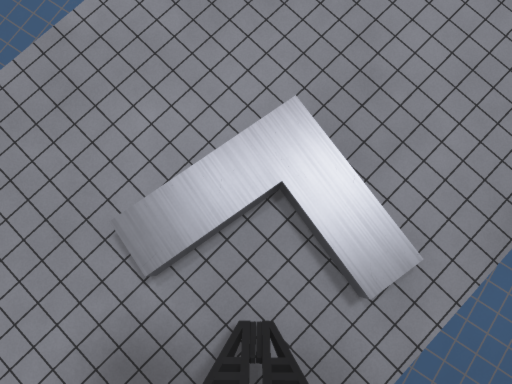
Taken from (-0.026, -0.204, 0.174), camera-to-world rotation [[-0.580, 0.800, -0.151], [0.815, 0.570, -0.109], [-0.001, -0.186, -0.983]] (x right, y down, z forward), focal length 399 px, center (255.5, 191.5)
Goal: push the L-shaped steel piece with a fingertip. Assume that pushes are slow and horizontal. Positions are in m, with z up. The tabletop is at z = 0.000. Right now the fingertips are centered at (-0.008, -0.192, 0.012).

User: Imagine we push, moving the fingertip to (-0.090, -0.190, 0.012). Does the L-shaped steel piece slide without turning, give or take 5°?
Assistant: No

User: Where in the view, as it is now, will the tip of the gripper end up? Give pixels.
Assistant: (371, 161)

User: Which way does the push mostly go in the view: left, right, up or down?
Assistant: up

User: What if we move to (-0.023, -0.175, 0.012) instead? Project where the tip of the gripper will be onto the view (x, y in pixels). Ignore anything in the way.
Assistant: (311, 317)

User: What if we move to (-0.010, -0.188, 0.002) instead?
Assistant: (265, 323)
